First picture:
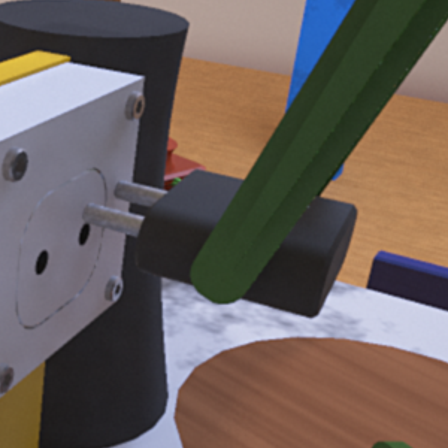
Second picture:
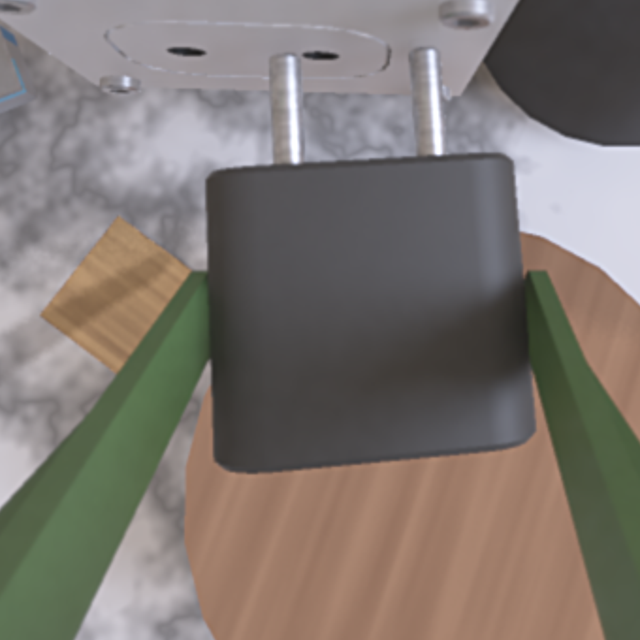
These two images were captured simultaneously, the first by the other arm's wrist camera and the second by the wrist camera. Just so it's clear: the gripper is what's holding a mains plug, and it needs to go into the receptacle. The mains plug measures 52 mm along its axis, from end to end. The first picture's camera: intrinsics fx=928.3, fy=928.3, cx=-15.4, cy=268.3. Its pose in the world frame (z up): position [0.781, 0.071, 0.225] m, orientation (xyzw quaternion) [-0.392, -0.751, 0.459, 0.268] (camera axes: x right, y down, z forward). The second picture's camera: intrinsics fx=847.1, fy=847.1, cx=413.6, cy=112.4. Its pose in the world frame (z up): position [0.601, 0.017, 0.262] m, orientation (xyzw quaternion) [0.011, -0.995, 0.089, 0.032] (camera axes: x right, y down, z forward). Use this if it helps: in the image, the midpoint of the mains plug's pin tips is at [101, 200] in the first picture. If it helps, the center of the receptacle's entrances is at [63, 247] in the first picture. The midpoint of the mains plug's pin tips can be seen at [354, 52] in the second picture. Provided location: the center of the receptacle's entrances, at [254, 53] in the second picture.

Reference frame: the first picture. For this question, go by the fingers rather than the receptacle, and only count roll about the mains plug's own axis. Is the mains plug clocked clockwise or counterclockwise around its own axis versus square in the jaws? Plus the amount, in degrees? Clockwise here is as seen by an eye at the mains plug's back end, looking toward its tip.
6° clockwise
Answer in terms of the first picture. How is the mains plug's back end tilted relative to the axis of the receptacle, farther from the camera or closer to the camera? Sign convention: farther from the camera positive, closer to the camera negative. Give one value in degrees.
+5
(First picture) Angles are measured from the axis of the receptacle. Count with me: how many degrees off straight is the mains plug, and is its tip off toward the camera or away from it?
5 degrees, toward the camera.
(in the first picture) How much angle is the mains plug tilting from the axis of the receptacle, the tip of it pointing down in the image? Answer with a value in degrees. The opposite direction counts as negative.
+1
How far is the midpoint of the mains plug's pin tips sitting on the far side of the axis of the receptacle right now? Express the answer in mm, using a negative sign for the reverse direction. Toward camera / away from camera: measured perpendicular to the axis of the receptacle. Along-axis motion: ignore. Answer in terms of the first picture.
+10
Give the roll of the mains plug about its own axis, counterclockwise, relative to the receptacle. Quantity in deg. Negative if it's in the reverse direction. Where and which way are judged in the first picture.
-2
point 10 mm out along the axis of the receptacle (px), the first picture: [105, 260]
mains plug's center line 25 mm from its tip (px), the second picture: [365, 237]
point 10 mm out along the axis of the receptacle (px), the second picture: [250, 122]
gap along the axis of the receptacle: 1 mm
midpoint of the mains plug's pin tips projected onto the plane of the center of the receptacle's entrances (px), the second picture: [355, 44]
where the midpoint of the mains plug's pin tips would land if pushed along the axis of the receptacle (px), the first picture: [97, 199]
